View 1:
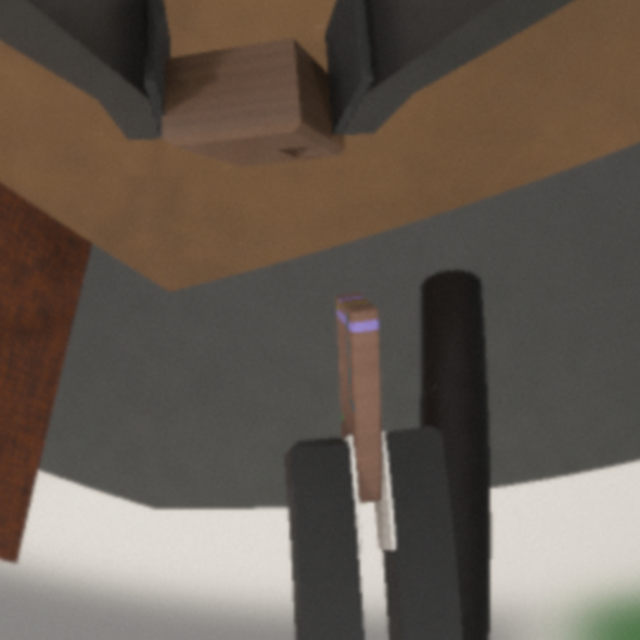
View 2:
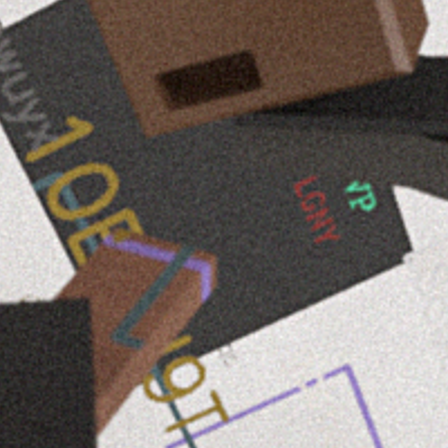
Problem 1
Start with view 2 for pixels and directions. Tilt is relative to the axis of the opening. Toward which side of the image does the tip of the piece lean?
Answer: Right
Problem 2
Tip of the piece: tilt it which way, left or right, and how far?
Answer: 8.2° to the left
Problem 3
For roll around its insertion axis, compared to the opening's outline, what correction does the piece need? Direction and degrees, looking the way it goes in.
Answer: Counterclockwise 22.2°
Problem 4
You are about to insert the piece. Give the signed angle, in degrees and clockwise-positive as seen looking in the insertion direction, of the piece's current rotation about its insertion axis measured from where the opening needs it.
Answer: +22.2°
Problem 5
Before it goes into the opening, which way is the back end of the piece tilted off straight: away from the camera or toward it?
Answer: The back end is tilted 5.8° away from the camera.
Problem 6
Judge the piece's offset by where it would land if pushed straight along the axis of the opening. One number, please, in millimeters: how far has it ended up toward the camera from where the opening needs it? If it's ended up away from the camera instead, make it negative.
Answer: -6.1 mm
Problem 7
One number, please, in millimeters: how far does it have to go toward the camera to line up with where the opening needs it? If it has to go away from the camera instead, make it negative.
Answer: +6.1 mm
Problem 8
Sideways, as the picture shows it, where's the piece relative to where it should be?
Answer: Too far right
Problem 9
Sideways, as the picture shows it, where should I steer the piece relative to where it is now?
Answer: Further left
